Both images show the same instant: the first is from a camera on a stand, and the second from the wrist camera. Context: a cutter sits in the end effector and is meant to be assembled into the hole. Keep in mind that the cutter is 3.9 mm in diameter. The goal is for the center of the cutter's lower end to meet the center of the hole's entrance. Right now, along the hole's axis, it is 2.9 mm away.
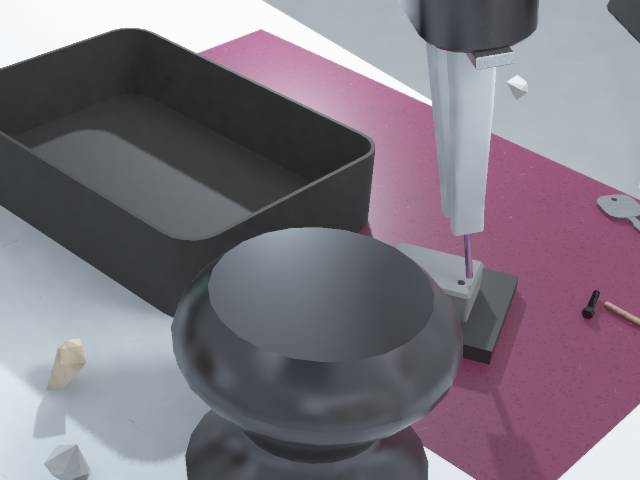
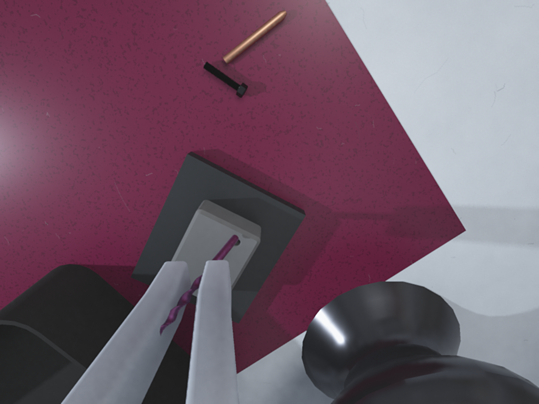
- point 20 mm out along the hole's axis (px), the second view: (232, 261)
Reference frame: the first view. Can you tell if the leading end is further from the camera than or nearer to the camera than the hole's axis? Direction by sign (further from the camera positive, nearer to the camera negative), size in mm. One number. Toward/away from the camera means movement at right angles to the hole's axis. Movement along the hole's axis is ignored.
+2
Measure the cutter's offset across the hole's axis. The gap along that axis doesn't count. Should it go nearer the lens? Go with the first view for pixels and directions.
Yes
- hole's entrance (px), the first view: (461, 282)
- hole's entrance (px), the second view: (236, 242)
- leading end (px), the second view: (235, 237)
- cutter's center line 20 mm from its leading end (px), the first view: (467, 242)
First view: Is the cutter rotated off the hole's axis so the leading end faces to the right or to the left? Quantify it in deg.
right, 11°
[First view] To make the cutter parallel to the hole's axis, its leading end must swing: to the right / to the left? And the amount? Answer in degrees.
left, 11°
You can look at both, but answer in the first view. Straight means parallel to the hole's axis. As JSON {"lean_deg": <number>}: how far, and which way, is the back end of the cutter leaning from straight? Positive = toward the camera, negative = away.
{"lean_deg": -15}
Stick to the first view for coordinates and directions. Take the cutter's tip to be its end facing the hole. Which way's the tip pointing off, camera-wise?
Toward the camera.
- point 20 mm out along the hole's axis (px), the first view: (466, 252)
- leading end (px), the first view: (469, 277)
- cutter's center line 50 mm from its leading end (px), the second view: (182, 302)
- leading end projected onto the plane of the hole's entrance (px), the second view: (236, 235)
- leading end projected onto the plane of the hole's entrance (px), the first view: (468, 282)
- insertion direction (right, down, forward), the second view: [-0.02, -0.32, 0.95]
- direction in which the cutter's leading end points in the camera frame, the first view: [0.08, 0.95, 0.30]
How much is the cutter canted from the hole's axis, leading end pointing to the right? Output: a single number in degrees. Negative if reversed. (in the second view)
+16
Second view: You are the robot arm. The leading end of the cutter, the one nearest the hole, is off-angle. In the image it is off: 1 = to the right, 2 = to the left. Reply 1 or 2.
1
